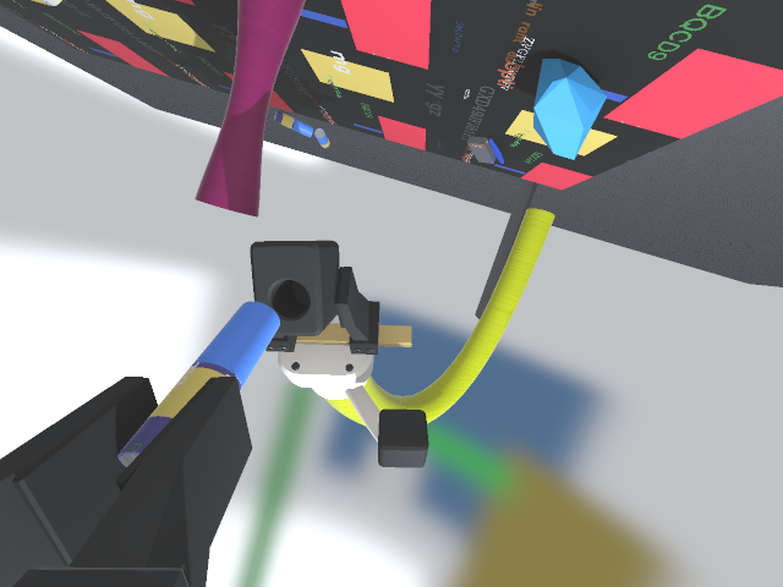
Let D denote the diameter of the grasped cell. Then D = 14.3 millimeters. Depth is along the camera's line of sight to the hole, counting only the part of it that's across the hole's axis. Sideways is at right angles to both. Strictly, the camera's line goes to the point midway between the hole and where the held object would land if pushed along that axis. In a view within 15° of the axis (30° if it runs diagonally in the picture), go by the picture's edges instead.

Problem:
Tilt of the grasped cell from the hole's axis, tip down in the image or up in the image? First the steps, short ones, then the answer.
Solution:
Tip at [260, 316]
20 mm back along its center line: [228, 361]
If it were straight, that would be at [227, 335]
The difference has a component of 24.4 px down in the image
At about 3.51 px/mm, that's 24.4 / 3.51 = 7.0 mm
Its tail end leans asin(7.0 / 20) = 20° that way, so its tip points up in the image
Answer: up
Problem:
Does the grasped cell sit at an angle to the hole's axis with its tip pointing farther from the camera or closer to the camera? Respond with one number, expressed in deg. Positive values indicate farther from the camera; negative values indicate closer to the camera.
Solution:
-17
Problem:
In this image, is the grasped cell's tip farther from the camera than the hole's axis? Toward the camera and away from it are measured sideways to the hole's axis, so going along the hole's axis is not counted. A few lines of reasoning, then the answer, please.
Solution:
Tip at [260, 316], hole at [288, 299]
Gap along the axis ≈ 19.3 mm
Pushed straight in, it lands at [282, 304]
Its miss has a component of 8.2 px farther from the camera
Scale that way ≈ 2.34 px/mm
Offset = 8.2 / 2.34 = 3.5 mm
Answer: yes
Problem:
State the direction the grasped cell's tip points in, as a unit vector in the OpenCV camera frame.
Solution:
[0.12, -0.59, 0.80]
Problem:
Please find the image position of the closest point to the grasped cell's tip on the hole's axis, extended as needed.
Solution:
[267, 310]
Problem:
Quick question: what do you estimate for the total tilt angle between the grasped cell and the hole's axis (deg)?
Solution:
26°
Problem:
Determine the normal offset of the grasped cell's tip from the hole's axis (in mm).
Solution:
3.6 mm
